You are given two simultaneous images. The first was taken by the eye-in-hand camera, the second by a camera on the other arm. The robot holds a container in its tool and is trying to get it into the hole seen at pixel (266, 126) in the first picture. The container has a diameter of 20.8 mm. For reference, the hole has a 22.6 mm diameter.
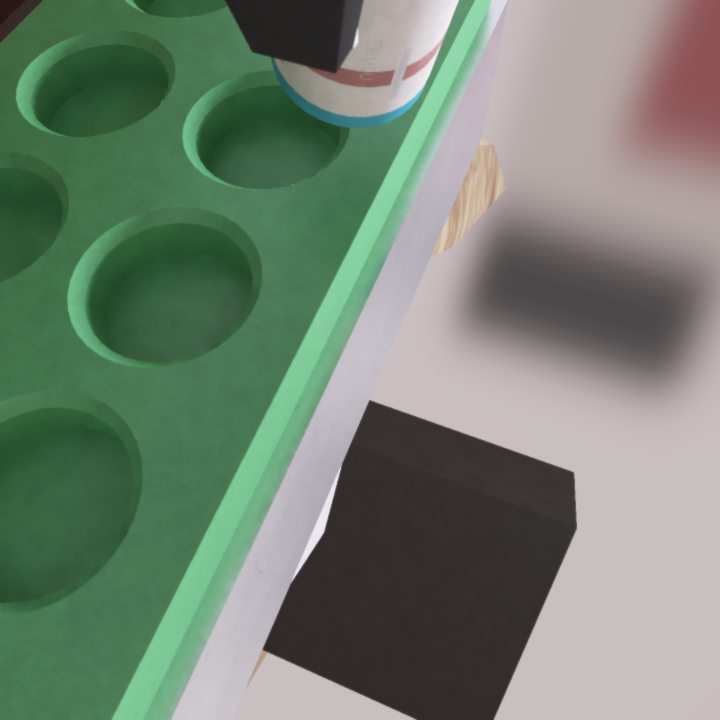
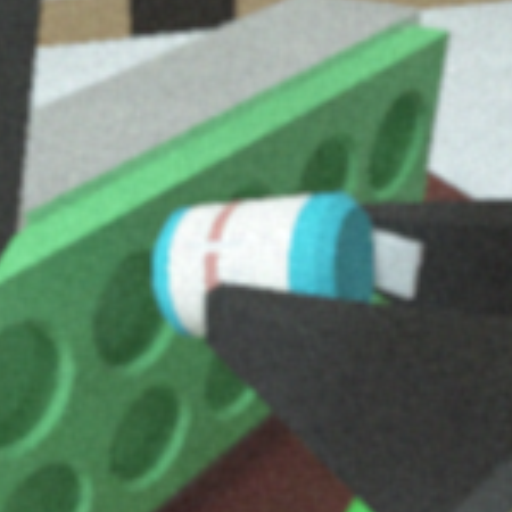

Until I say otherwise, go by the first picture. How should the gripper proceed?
Swing the container's rear end 7.2 degrees to the left and 18.2 degrees away from the viewer, pivoting on its leading end. Shift the container 12.8 mm to the left and 4.6 mm away from the viewer. Then push it straight in.
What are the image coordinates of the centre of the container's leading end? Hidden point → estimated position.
(349, 64)
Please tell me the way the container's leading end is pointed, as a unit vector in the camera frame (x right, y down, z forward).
[-0.14, 0.19, 0.97]
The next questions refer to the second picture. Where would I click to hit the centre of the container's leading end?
(181, 274)
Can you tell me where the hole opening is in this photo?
(140, 312)
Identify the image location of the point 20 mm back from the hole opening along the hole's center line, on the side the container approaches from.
(224, 349)
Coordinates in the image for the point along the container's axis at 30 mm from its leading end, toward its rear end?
(351, 266)
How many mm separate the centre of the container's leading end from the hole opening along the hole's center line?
12.6 mm
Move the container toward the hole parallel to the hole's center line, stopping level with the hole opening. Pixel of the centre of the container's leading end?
(126, 252)
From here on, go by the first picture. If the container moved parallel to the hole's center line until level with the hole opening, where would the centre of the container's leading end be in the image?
(352, 138)
